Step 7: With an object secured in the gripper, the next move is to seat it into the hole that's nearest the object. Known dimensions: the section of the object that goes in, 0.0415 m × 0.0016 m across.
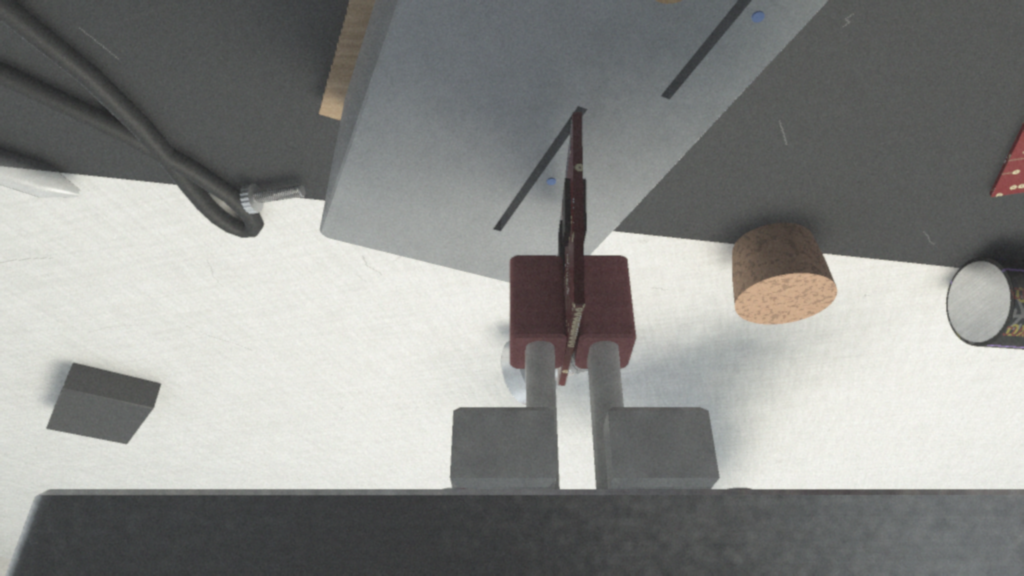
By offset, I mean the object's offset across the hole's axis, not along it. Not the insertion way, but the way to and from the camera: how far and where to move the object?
8.9 mm farther from the camera

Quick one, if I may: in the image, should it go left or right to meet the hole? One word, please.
left

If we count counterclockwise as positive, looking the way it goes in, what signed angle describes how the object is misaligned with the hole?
24°

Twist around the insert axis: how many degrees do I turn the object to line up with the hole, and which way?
24°, clockwise

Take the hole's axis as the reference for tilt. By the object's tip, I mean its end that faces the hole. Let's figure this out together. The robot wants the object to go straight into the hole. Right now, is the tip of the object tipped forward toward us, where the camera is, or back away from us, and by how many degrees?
Forward toward us, 8 degrees.

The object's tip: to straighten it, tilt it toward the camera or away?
Away, by 8°.

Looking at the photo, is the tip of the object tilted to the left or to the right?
To the right.
